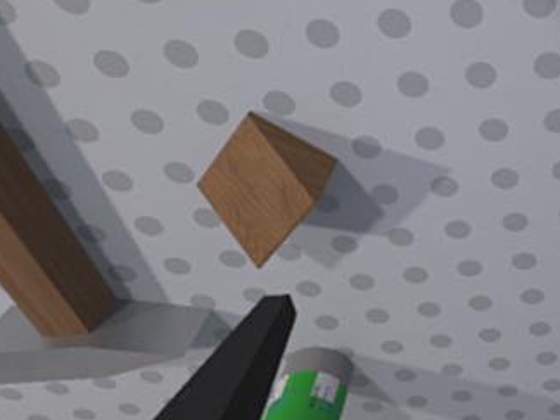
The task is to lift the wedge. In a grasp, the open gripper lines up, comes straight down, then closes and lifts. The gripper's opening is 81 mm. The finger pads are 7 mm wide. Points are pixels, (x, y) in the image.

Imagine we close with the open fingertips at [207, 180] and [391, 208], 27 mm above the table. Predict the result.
It slips out of the fingers as they lift.
